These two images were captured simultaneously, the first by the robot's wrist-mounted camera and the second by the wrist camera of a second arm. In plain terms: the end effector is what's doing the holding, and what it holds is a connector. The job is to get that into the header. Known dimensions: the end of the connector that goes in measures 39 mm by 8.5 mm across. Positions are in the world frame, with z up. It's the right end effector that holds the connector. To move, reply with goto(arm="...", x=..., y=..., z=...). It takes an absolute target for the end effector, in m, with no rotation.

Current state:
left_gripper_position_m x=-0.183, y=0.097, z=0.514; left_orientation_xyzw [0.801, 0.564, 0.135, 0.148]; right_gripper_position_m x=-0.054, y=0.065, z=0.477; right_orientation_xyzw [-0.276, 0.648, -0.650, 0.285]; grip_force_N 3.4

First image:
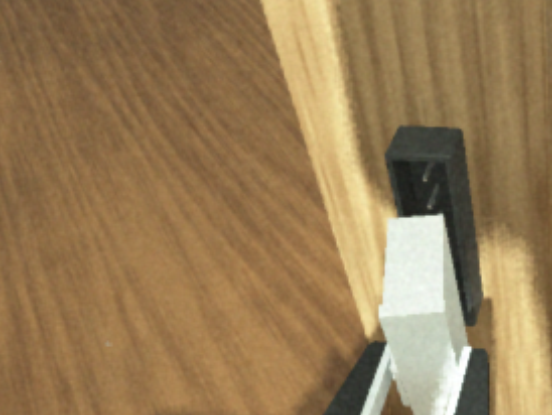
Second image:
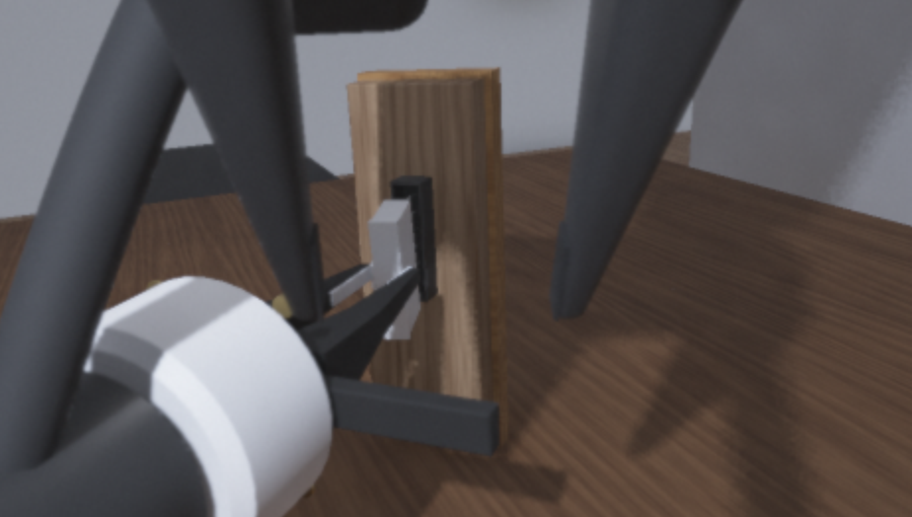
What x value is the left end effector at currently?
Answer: -0.183 m
